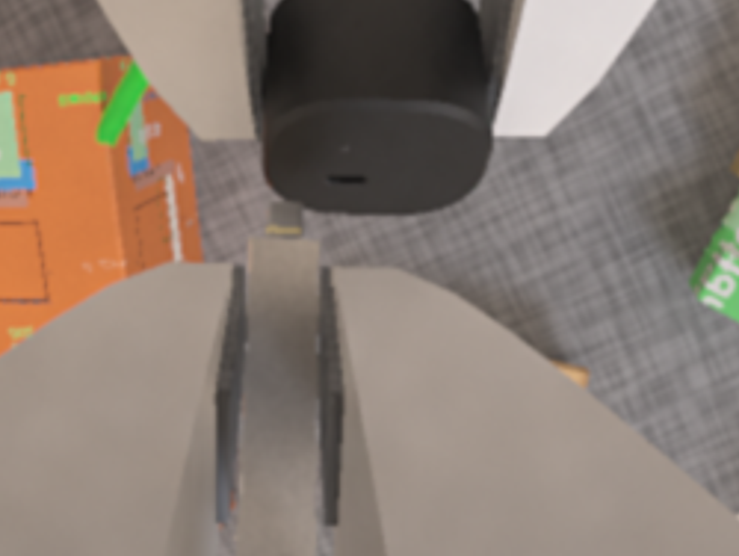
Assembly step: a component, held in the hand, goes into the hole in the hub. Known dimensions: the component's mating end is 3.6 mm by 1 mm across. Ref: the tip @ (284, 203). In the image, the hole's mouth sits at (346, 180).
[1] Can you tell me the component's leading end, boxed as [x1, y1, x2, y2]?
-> [267, 200, 302, 206]
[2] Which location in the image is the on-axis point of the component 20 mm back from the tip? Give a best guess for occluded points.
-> (279, 394)
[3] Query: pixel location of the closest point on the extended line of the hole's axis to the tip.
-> (346, 205)
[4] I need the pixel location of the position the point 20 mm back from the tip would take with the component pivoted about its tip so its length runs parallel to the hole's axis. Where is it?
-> (280, 391)
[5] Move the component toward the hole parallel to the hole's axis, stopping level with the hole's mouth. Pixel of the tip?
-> (285, 178)
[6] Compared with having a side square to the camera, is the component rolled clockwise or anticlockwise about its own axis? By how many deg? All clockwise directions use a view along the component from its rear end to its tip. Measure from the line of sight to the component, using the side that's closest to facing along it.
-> Can't tell exactly from this view: somewhere between 31° clockwise and 7° anticlockwise. I'd look again from closer, or from another side.
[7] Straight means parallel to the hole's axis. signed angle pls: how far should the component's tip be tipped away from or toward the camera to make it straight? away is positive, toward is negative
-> +2°
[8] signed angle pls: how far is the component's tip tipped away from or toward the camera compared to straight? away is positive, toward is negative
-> -2°
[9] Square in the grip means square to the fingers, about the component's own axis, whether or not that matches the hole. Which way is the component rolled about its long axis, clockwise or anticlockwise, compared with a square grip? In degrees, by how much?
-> Hard to tell from this view: somewhere between 20° clockwise and 18° anticlockwise. I'd look again from closer, or from another side.
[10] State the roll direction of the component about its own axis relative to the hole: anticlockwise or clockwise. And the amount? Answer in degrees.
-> Can't tell exactly from this view: somewhere between 31° clockwise and 7° anticlockwise. I'd look again from closer, or from another side.
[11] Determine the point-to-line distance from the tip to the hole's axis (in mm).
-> 6
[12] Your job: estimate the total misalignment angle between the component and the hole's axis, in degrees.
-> 2
